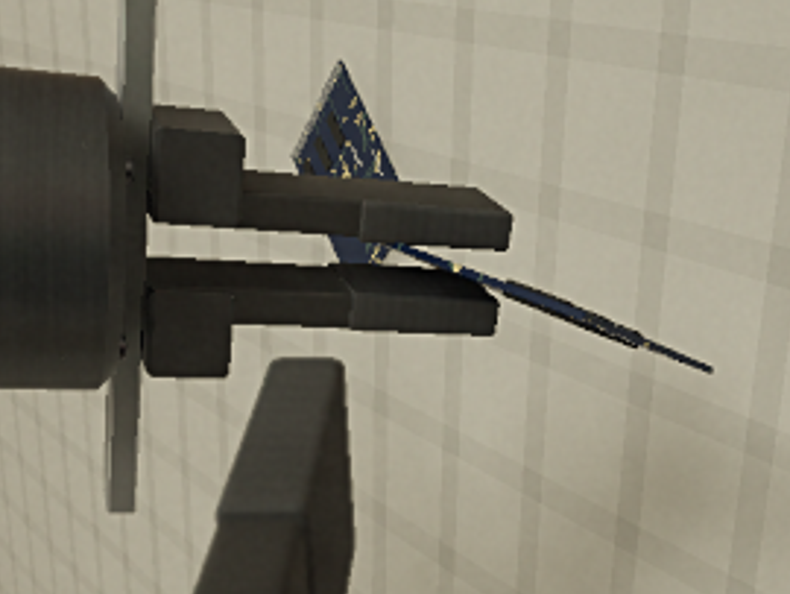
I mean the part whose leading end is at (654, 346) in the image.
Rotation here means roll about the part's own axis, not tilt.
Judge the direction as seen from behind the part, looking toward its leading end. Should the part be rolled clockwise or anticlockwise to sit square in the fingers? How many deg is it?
20° clockwise

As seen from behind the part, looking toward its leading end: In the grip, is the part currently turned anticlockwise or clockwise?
anticlockwise
